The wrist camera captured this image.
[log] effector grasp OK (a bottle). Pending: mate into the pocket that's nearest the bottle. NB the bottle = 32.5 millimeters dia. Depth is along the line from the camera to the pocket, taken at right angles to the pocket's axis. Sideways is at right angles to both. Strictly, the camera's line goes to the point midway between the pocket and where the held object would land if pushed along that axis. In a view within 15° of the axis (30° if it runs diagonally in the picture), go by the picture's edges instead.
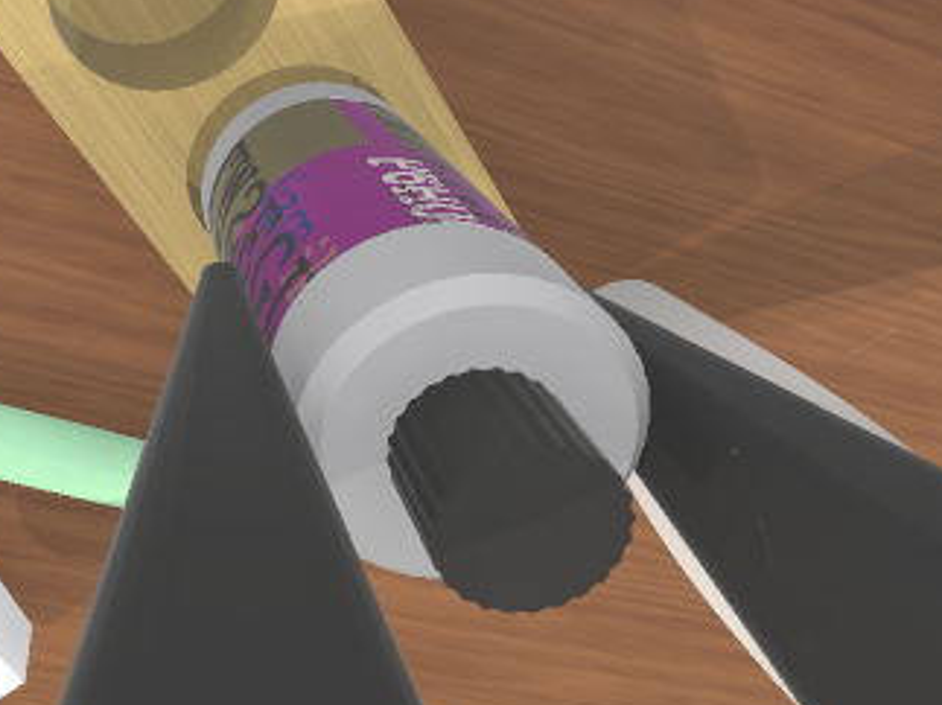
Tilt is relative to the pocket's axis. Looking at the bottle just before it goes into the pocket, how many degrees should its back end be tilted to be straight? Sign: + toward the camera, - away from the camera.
-8°
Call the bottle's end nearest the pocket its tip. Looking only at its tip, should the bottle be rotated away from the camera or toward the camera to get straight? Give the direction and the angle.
Toward the camera, 8°
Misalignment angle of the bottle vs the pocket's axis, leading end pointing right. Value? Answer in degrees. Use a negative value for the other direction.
0
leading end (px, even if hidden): (308, 184)
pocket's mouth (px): (294, 168)
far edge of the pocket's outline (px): (345, 244)
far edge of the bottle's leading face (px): (355, 255)
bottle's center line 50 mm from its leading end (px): (411, 344)
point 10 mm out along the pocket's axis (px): (313, 196)
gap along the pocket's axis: 6.7 mm
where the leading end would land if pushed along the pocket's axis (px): (296, 165)
